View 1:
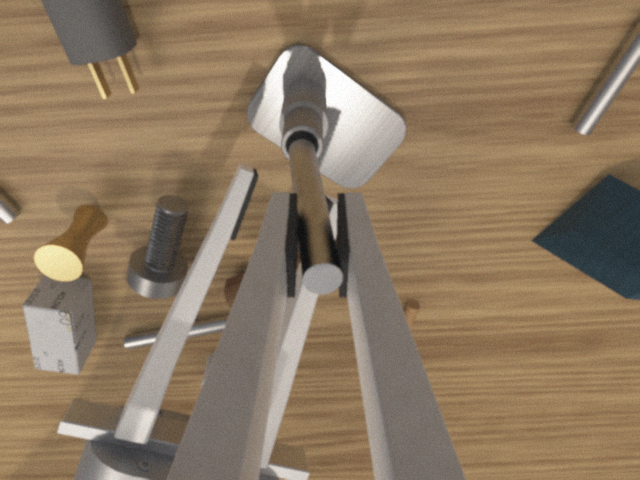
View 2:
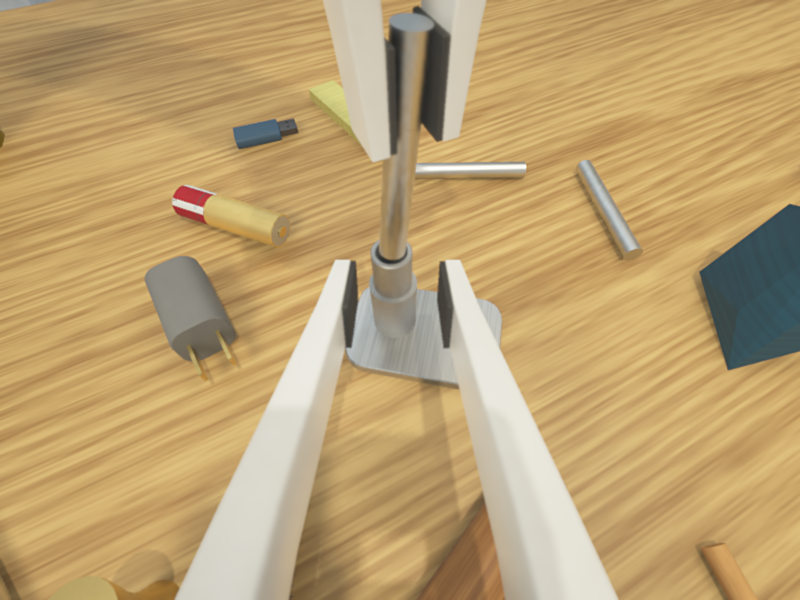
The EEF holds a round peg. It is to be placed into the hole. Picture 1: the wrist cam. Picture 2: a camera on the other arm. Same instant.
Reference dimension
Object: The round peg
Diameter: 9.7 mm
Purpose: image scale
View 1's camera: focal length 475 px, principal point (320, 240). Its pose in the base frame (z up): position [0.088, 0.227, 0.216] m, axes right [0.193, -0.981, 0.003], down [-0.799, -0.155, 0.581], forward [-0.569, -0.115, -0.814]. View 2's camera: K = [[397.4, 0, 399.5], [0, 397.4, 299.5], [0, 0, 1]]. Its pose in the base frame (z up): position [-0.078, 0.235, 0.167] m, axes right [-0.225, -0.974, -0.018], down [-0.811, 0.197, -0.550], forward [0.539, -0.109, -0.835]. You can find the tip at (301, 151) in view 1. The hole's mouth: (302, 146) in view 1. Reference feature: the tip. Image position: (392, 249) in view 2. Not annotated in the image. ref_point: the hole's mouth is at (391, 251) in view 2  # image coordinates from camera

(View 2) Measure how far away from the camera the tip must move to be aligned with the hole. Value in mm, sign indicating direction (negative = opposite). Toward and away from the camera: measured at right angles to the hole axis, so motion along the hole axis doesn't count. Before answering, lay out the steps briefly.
View 2: tip at (392, 249), hole at (391, 251)
View 1: tip at (301, 151), hole at (302, 146)
Let g be the gap along the axis, d the offset away from view 2's camera, and s the offset to the right in view 2
s ≈ 0.4 mm
In view 2 it looks 0.7 mm out along the axis: 0.65 g + 0.76 d = 0.7
In view 1 it looks 2.0 mm out along the axis: 0.41 g - 0.87 d + 0.26 s = 2.0
Solving: g = 2.3 mm, d = -1.1 mm
So: 1.1

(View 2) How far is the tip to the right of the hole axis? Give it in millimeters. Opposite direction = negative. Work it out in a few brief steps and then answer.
Tip at (392, 249), hole at (391, 251)
Gap along the axis ≈ 2.3 mm
Pushed straight in, it lands at (392, 253)
Its miss has a component of 1.1 px to the right
Scale that way ≈ 2.74 px/mm
Offset = 1.1 / 2.74 = 0.4 mm
So: 0.4

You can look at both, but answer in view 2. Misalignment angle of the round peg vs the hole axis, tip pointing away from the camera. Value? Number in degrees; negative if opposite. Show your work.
If it were straight, the round peg would be seen about 41° from end-on
It's seen about 43° from end-on
Its back end leans 43 - 41 = 2° further from the camera, so its tip points nearer to the camera
So: -2
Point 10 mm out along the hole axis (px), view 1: (301, 158)
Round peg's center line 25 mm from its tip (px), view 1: (307, 185)
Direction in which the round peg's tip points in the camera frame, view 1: [-0.10, -0.58, 0.81]
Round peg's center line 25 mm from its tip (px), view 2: (397, 194)
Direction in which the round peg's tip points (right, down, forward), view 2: [-0.07, 0.58, 0.81]
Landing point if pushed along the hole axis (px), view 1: (302, 149)

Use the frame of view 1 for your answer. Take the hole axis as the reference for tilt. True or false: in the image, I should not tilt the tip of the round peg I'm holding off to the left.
True
